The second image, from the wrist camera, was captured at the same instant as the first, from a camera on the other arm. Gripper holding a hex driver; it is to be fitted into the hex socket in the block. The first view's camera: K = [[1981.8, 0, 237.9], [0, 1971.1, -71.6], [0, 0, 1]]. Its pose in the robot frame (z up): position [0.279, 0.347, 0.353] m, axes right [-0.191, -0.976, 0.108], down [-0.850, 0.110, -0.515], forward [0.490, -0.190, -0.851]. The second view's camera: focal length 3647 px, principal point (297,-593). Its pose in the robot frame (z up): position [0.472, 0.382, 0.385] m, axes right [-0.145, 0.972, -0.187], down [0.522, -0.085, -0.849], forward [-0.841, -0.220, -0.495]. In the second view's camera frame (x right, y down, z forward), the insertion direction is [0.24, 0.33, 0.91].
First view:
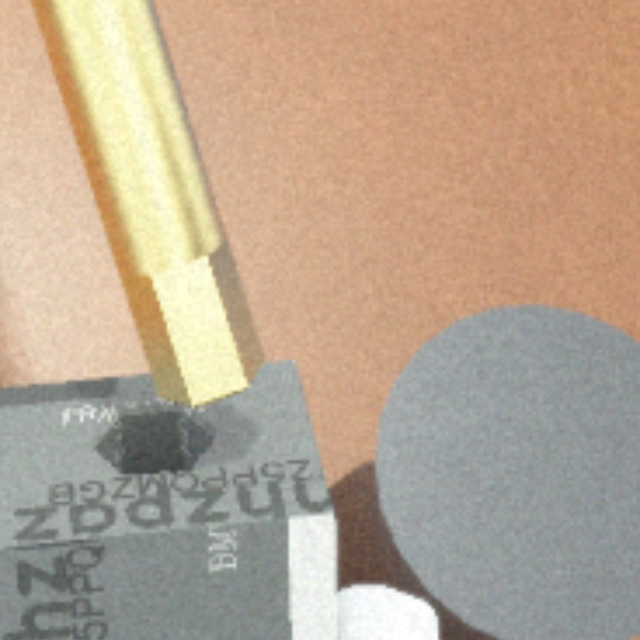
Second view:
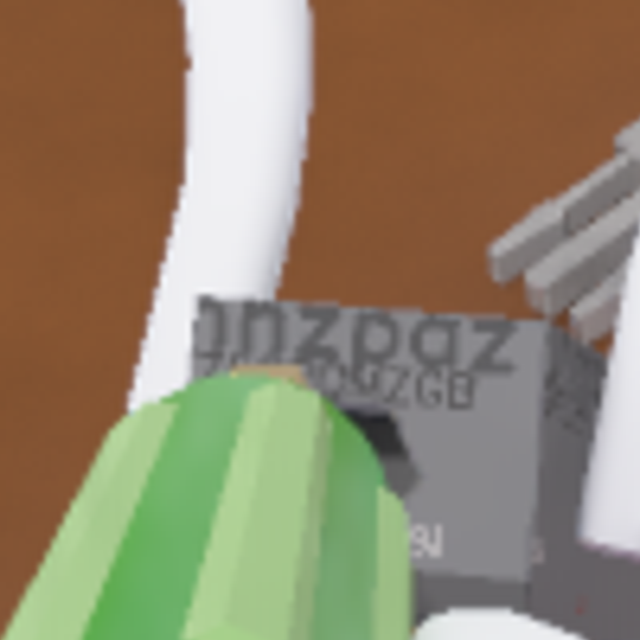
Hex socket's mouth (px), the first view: (153,438)
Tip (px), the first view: (214,384)
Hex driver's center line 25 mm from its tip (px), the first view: (105,41)
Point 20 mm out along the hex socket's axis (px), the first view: (137,183)
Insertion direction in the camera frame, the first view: [0.04, 0.93, 0.36]
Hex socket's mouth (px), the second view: (351,470)
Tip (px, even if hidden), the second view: (267,420)
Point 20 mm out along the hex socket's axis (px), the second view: (272,446)
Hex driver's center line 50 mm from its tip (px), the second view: (232,570)
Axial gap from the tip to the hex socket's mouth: 5 mm
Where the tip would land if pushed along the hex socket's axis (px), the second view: (288,427)
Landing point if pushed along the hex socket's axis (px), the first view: (217,451)

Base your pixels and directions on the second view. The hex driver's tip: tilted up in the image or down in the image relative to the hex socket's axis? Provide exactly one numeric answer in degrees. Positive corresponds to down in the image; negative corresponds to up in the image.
-12

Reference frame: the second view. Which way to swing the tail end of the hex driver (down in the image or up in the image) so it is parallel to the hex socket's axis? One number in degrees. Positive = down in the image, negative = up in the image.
-12

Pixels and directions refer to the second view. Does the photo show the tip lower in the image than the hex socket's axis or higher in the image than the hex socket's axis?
Higher

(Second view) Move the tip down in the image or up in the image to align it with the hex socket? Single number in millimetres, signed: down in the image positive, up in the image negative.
+3

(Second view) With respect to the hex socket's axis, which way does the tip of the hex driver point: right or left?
Left

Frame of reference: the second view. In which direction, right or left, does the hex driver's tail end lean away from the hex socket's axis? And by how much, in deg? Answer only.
Right, 12°

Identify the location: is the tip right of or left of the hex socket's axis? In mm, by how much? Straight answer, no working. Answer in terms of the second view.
Left, 4 mm

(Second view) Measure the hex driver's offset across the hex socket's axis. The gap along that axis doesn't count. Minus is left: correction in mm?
4 mm

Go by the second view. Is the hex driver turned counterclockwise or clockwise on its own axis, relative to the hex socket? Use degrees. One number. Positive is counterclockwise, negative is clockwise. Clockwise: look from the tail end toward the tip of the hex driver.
+5

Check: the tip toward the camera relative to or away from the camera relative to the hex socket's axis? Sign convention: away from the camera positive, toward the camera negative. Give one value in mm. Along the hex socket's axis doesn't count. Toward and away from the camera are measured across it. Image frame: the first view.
-2

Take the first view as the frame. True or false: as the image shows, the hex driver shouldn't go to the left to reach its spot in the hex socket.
False

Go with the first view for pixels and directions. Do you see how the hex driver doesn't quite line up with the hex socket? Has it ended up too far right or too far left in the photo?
It's ended up too far right.
